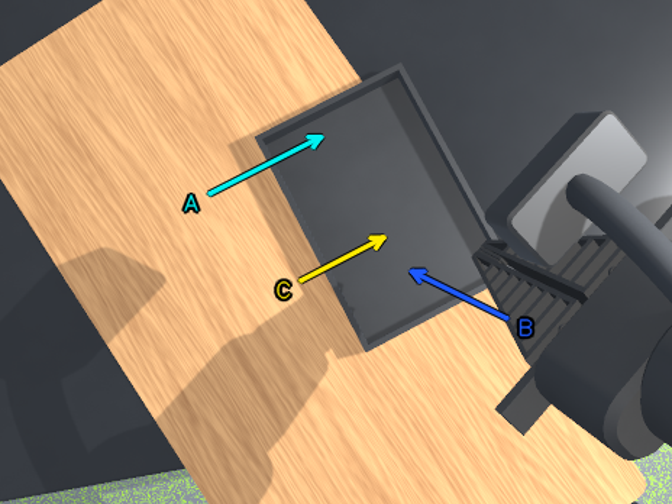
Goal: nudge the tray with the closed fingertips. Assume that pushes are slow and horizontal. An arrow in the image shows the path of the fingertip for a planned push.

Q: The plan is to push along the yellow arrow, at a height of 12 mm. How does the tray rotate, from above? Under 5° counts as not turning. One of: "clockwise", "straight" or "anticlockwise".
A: anticlockwise
